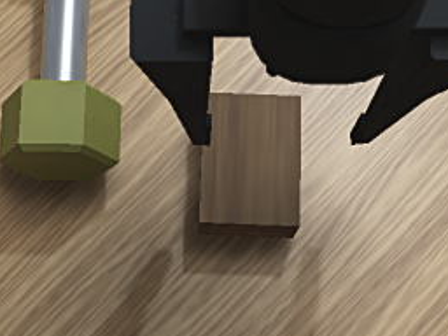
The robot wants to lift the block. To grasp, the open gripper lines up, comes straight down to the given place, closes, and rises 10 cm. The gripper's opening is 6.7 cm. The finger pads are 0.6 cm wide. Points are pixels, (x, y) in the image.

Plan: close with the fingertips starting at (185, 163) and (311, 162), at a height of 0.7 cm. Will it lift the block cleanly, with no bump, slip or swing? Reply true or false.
true
